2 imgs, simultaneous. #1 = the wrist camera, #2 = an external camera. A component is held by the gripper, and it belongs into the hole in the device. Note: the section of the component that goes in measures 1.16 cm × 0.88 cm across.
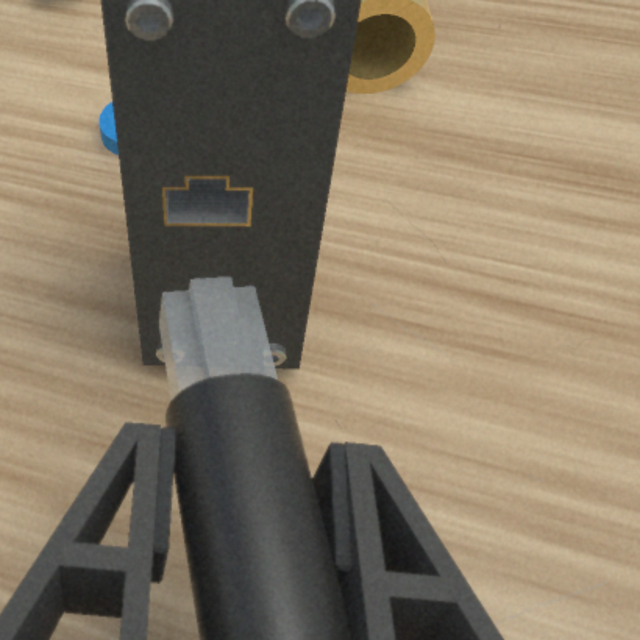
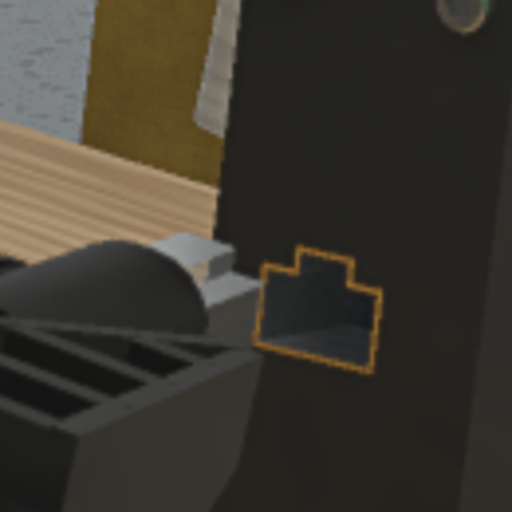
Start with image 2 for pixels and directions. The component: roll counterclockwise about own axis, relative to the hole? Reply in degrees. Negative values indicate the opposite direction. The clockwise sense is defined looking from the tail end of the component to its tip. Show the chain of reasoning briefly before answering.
Across its tip, its midline runs from [186, 347] to [208, 251]
Matched to the hole, that would run from [192, 348] to [203, 250]
So it's rolled about 7° clockwise
So: -7

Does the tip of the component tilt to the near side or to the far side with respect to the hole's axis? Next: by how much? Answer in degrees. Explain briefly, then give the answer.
If it were straight, the component would be seen about 34° from end-on
It's seen about 24° from end-on
Its tail end leans 34 - 24 = 10° to the near side, so its tip points to the far side
So: Far side, 10 degrees

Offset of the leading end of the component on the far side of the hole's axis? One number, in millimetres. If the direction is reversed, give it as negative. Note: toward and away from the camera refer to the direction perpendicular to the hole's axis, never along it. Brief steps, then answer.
Image 2: tip at [197, 299], hole at [317, 318]
Image 1: tip at [205, 304], hole at [207, 206]
Let g be the gap along the axis, d the offset away from image 2's camera, and s the offset downward in image 2
s ≈ -3.5 mm
In image 2 it looks 9.8 mm out along the axis: 0.55 g + 0.84 d = 9.8
In image 1 it looks 0.3 mm across the axis (right is positive): -0.92 d + 0.38 s = 0.3
Solving: g = 20.5 mm, d = -1.8 mm
So: -1.8
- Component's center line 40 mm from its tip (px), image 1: [269, 617]
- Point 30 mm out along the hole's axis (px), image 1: [199, 382]
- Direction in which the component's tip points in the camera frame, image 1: [-0.11, -0.83, 0.54]
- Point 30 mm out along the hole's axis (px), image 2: [127, 354]
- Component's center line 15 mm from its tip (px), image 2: [128, 326]
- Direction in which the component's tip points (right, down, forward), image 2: [0.24, -0.15, 0.96]
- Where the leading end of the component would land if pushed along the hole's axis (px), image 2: [327, 276]
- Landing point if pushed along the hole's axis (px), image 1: [210, 186]
